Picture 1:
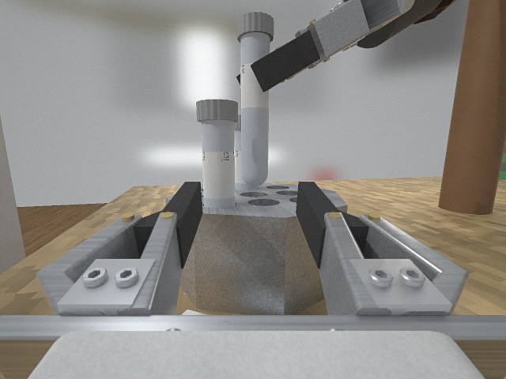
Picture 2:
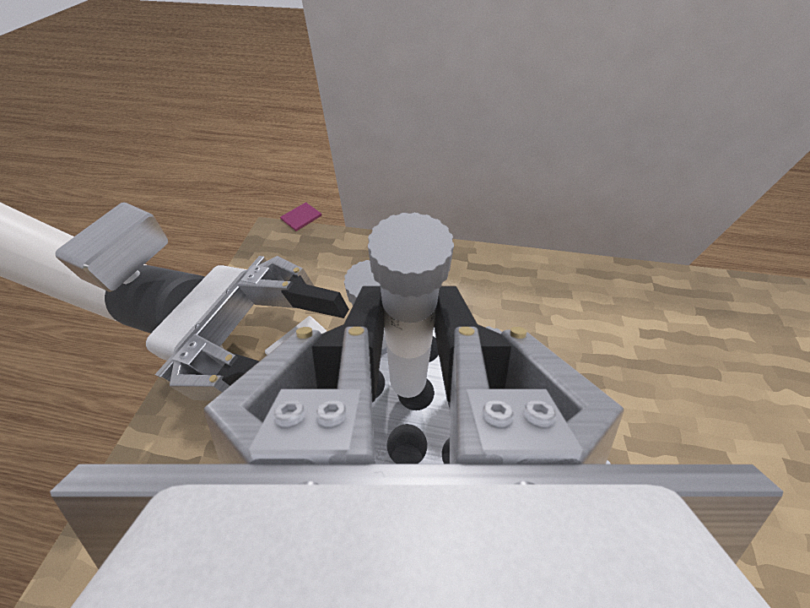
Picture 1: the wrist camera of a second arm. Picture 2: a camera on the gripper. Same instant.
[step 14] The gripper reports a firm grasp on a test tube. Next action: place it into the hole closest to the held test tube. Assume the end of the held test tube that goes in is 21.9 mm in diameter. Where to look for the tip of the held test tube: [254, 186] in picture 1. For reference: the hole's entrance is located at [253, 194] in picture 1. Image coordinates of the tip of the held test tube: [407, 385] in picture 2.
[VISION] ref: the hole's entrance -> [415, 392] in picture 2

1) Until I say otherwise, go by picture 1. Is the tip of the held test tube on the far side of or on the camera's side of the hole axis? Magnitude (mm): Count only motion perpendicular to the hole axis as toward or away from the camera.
Camera's side, 5.3 mm
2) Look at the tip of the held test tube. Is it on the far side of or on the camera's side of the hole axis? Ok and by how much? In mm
Camera's side, 5.3 mm
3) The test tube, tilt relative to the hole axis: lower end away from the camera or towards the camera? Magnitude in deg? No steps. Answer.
0°
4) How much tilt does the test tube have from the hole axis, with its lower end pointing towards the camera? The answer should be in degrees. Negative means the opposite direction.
0
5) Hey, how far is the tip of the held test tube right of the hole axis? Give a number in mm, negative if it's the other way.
+0.7
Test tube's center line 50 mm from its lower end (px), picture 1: [254, 124]
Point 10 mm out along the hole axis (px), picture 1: [253, 182]
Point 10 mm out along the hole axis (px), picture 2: [416, 386]
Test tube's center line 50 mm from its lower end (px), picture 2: [408, 348]
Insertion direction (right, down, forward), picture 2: [0.00, 0.57, 0.82]
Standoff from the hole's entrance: 7.8 mm
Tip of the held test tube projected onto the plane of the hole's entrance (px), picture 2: [407, 389]
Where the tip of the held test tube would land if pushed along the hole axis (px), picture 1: [254, 195]
